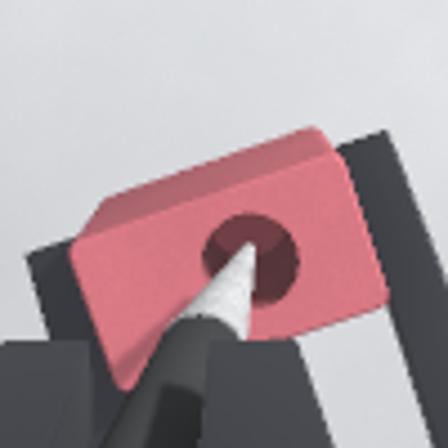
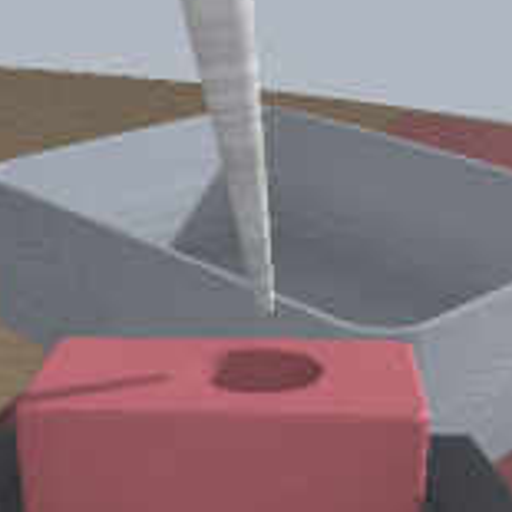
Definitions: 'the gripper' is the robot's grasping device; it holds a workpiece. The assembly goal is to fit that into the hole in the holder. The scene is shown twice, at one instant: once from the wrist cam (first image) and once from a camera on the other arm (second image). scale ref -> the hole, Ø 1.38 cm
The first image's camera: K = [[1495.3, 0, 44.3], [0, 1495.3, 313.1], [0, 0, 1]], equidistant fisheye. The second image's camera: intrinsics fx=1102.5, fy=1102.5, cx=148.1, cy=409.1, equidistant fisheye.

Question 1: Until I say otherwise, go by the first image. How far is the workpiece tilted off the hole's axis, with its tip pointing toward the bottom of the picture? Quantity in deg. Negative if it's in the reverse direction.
-5
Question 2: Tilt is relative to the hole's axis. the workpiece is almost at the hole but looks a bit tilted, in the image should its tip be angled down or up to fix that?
its tip should be angled down.
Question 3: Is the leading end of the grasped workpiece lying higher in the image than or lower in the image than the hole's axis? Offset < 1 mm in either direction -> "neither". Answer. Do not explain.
higher
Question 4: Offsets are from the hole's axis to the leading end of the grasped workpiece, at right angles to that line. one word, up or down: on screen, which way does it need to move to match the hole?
down
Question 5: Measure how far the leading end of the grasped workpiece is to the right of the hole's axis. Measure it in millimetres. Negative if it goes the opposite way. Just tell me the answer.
0
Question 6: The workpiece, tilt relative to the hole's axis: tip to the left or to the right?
right
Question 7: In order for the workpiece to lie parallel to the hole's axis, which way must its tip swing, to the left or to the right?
left
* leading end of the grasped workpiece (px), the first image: (249, 250)
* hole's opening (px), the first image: (250, 261)
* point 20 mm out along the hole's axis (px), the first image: (252, 287)
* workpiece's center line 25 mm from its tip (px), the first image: (227, 297)
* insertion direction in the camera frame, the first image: [0.12, -0.20, 0.97]
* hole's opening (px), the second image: (259, 369)
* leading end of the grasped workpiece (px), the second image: (265, 309)
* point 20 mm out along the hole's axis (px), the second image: (257, 184)
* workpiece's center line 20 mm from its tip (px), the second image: (237, 126)
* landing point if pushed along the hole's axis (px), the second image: (265, 361)
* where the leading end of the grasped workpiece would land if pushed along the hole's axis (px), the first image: (248, 243)
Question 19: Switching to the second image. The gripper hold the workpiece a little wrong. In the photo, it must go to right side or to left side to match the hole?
Left side
